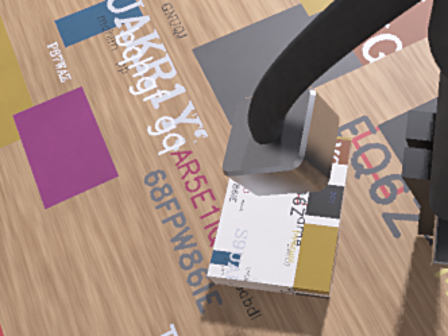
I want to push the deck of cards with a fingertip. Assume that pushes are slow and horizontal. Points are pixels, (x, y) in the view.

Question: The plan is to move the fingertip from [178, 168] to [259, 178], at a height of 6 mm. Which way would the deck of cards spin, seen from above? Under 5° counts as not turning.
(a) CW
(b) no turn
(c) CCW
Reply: a

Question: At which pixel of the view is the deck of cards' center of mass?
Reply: [284, 209]

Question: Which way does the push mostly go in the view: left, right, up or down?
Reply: right
